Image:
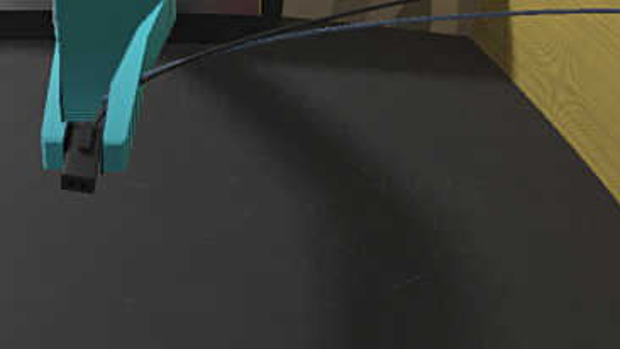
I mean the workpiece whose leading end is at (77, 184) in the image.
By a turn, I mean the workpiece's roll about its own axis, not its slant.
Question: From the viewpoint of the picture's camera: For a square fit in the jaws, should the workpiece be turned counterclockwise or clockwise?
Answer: counterclockwise

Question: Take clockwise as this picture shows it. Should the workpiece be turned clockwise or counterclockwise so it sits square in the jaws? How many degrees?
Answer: 8° counterclockwise

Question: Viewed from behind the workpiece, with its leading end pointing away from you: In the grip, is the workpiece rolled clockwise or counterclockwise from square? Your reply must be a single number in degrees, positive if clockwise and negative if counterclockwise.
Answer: -8
